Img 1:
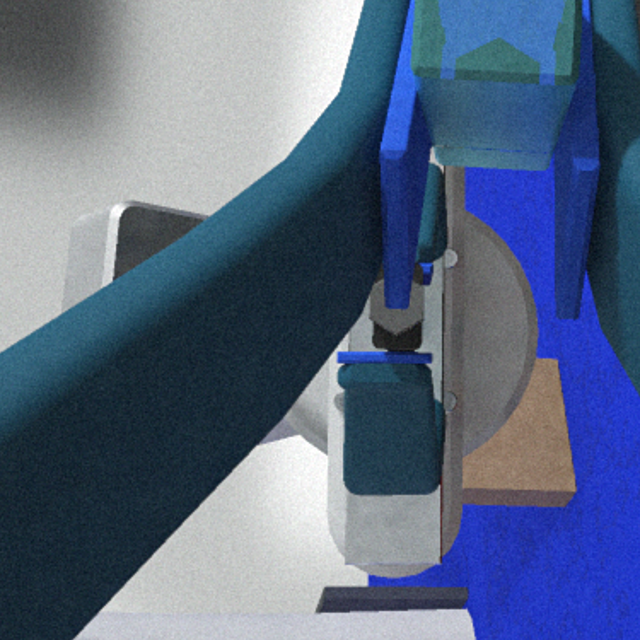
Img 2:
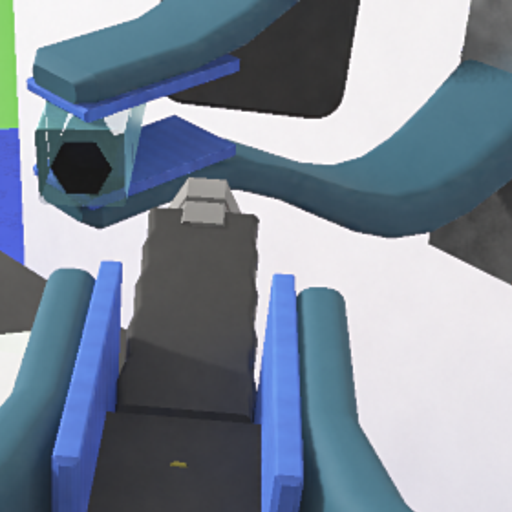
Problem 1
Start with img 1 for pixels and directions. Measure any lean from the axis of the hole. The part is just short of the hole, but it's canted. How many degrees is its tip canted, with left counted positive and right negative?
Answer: -4°
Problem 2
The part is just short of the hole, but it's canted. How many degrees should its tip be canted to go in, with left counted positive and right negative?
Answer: +4°
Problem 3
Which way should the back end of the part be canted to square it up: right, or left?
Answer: It should be canted right.
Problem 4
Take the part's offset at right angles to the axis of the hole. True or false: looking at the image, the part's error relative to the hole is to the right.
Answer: False
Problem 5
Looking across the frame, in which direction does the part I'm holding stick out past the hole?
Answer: To the left.
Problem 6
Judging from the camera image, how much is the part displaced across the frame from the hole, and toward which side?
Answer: 11 mm toward the left
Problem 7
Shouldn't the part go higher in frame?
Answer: Yes
